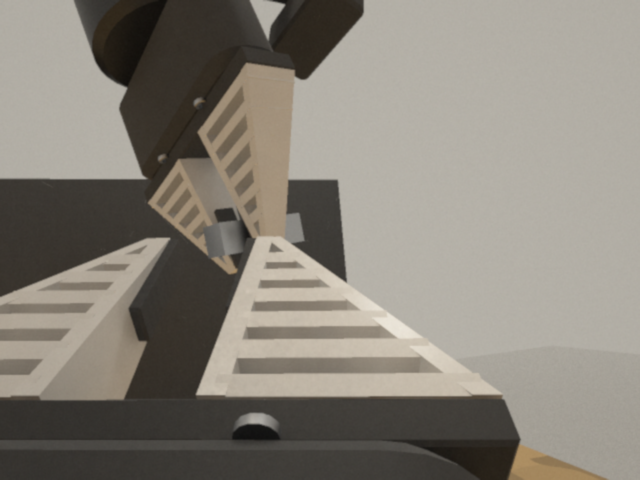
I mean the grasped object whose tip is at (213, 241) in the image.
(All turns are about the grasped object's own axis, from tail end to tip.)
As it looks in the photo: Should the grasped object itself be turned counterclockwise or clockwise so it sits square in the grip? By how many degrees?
Counterclockwise, 17 deg
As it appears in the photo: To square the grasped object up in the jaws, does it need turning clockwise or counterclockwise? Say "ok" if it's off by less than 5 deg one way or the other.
Counterclockwise
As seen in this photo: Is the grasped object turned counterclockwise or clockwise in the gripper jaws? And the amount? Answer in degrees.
Clockwise, 17 deg
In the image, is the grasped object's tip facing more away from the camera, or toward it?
Toward
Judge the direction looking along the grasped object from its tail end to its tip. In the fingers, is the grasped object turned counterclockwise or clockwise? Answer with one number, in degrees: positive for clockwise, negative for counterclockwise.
-17
